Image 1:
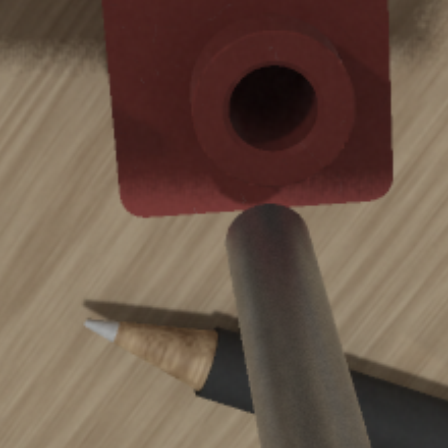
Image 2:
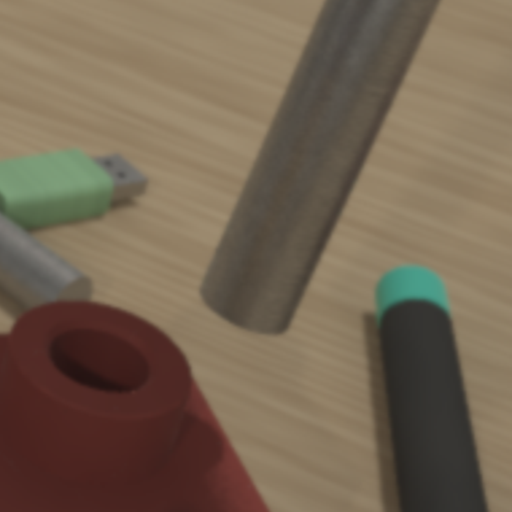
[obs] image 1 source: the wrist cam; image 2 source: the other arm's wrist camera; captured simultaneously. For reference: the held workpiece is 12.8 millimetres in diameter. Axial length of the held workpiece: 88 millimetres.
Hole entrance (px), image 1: (273, 110)
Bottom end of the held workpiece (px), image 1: (267, 240)
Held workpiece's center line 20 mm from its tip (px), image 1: (284, 313)
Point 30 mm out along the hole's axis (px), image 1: (291, 174)
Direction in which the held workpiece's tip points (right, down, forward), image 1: [-0.05, -0.43, 0.90]
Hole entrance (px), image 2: (101, 354)
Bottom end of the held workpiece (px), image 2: (244, 306)
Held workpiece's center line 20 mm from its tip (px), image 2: (301, 180)
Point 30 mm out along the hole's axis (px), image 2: (152, 167)
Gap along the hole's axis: 10.2 mm
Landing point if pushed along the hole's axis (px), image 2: (225, 366)
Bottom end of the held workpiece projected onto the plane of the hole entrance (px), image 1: (262, 216)

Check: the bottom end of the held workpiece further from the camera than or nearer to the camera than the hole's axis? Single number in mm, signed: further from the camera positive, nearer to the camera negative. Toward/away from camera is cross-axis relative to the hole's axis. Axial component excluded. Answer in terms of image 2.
+6.5

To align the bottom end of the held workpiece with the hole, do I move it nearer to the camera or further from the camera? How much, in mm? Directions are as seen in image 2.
6.5 mm nearer

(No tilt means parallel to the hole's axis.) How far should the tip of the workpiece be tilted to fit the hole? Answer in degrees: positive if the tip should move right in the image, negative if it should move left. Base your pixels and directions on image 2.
+6°

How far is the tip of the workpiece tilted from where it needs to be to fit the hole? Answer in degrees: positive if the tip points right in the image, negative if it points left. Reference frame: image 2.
-6°

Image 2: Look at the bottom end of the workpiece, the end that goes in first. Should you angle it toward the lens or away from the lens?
away

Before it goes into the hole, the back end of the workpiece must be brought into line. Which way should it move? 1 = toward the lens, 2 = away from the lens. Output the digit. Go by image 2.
1

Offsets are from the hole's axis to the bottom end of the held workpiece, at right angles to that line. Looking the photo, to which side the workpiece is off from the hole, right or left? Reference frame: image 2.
Right

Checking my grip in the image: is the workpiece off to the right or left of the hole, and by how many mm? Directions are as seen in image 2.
Right, 16.4 mm

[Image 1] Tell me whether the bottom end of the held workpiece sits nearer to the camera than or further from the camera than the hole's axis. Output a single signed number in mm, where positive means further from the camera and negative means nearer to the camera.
+16.8

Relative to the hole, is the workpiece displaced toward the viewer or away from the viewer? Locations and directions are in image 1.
Away from the viewer
